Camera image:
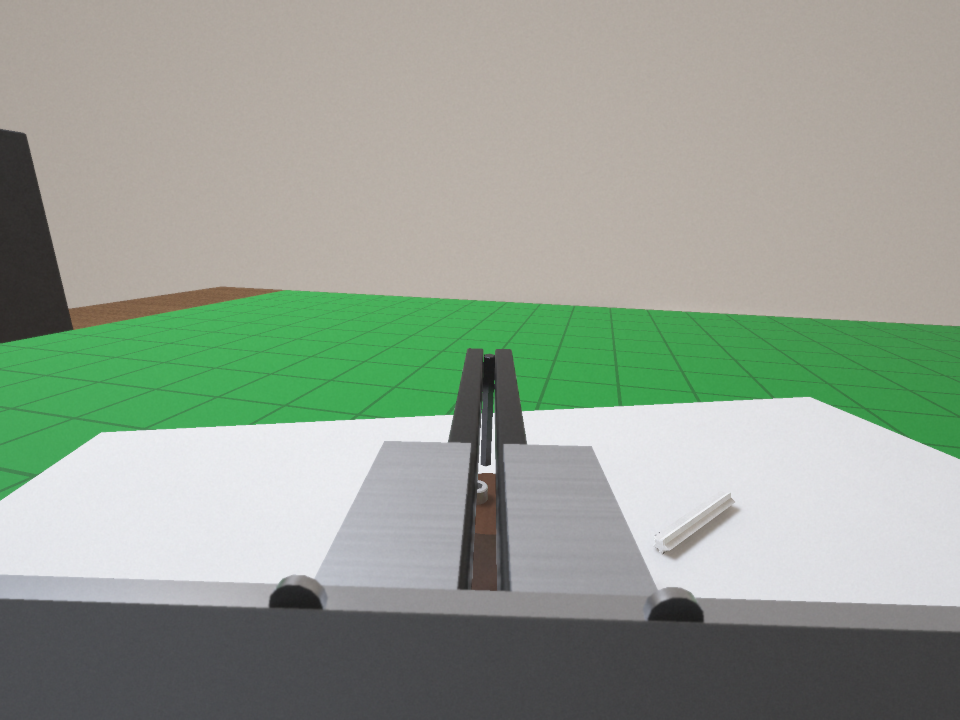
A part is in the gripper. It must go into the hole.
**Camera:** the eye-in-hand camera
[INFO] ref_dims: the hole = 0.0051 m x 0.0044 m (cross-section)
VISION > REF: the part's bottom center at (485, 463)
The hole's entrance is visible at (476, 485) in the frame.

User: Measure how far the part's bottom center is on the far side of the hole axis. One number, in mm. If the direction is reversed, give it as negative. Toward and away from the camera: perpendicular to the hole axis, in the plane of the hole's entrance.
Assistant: 0.9

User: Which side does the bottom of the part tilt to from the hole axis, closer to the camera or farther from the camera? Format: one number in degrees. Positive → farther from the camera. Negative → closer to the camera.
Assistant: 3.8

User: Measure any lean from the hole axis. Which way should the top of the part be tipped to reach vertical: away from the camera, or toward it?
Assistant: away

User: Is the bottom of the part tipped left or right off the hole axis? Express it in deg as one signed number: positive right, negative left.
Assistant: -0.8

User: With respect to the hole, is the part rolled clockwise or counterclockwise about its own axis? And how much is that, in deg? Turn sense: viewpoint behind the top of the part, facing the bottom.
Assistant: Can't tell exactly from this view: somewhere between 6.0° clockwise and 30.0° counterclockwise. I'd look again from closer, or from another side.
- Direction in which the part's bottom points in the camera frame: [-0.03, 0.94, 0.34]
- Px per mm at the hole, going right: 2.7
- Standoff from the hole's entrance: 8.7 mm
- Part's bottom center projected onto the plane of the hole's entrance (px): (485, 484)
